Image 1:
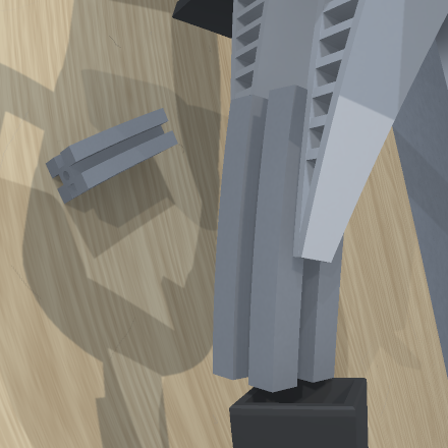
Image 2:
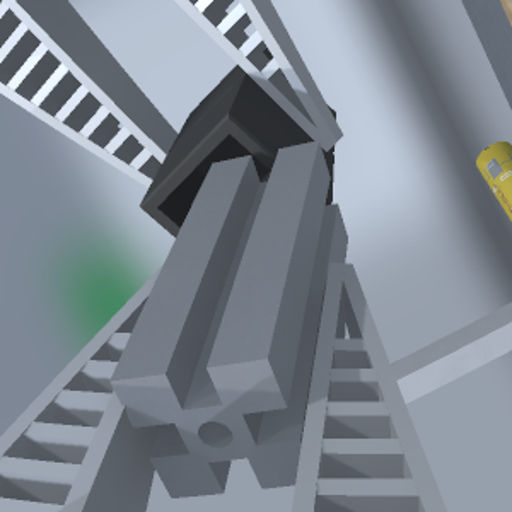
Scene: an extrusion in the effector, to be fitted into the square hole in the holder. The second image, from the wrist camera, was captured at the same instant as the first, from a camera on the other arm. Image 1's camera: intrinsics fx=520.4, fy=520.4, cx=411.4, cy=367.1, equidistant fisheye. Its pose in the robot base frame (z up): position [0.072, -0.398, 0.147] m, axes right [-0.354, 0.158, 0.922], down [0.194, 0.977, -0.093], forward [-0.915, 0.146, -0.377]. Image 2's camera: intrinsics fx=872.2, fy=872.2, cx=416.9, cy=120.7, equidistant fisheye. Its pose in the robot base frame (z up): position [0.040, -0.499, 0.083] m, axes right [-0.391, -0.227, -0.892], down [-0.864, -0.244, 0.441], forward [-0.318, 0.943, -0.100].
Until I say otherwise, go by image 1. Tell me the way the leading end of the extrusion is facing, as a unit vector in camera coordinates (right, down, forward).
[-0.09, 0.97, 0.21]
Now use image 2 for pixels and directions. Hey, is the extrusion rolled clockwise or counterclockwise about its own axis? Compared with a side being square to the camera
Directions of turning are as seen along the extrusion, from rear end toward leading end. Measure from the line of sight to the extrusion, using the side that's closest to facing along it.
Counterclockwise
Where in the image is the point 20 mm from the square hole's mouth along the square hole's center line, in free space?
(213, 277)
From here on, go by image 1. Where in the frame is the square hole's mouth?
(303, 390)
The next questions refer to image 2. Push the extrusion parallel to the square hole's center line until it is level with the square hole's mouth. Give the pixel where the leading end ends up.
(281, 196)
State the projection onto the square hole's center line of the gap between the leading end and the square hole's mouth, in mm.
2 mm
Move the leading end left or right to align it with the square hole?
Left
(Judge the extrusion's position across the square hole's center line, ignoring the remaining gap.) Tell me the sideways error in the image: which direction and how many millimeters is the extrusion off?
Right, 6 mm
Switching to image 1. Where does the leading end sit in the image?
(273, 375)
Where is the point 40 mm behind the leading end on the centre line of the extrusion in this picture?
(289, 140)
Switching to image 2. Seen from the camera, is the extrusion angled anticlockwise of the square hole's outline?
No
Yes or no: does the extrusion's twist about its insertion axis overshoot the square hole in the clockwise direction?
Yes
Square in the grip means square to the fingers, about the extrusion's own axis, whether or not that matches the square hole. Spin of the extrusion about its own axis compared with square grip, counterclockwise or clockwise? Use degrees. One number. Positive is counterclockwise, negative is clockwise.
12
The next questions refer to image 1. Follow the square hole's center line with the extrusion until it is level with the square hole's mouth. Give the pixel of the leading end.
(273, 384)
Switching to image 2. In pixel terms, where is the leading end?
(281, 201)
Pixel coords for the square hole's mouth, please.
(233, 208)
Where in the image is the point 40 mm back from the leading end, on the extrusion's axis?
(227, 389)
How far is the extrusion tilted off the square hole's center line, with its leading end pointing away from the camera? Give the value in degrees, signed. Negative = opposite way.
-4
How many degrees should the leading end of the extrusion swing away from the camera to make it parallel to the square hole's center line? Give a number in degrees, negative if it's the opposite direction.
4
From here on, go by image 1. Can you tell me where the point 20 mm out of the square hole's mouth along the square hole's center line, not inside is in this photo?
(299, 267)
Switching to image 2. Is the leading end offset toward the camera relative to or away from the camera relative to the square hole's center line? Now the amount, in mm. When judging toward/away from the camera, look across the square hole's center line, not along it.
Toward, 3 mm
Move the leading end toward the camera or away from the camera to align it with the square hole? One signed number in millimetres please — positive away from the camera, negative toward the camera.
3
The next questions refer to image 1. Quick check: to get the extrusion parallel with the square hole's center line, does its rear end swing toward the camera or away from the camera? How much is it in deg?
Away, 1°
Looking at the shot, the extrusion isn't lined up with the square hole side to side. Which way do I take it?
Right
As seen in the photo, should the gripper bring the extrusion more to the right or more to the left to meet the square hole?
It should bring it more to the right.
